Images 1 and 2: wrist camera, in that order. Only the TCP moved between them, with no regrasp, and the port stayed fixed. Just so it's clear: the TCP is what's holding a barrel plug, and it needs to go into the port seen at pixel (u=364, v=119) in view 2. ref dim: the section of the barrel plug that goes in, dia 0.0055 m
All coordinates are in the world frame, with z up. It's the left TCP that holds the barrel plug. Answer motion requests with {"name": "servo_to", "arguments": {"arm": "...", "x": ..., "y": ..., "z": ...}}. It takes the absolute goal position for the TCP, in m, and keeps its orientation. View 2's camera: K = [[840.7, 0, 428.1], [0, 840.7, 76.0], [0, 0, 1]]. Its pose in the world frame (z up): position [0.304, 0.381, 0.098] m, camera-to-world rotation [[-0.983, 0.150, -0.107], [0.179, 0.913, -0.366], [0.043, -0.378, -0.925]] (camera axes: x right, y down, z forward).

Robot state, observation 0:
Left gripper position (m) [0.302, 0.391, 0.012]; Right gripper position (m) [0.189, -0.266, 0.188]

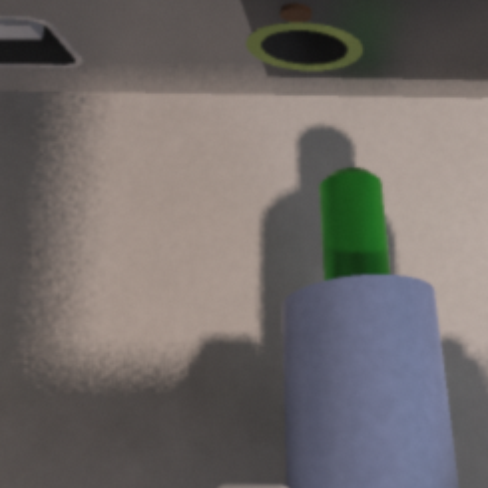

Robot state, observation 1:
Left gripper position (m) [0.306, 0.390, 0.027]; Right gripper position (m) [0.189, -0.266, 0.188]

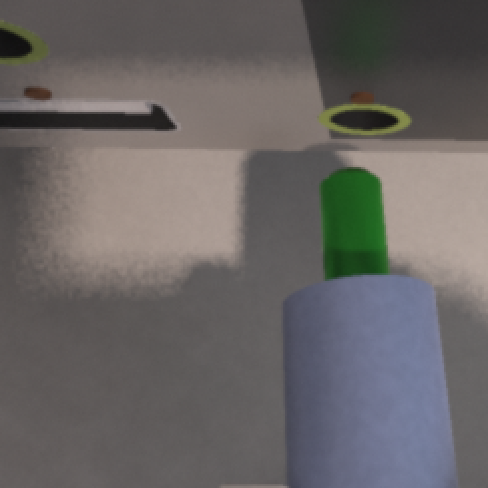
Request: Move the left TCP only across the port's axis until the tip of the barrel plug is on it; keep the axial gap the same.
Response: {"name": "servo_to", "arguments": {"arm": "left", "x": 0.305, "y": 0.390, "z": 0.029}}
